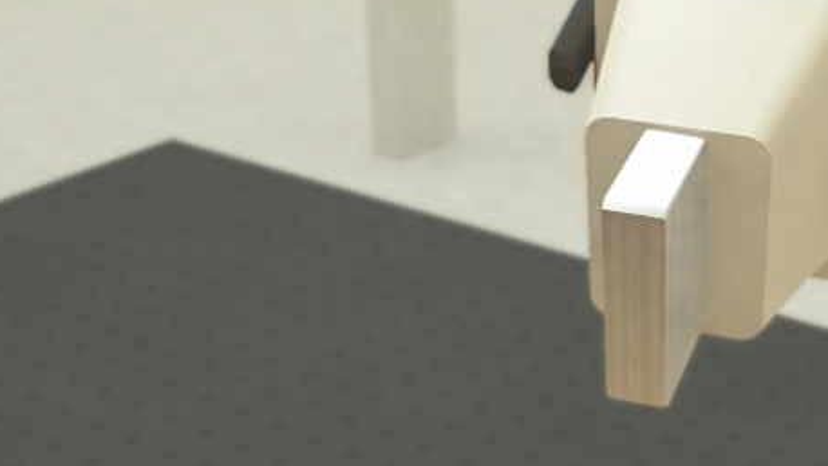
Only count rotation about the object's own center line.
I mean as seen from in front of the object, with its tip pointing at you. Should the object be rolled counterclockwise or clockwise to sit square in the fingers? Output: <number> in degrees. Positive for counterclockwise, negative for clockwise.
-10
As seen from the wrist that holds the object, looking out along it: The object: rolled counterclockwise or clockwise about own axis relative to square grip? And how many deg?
10 degrees clockwise
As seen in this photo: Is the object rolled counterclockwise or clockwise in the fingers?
counterclockwise
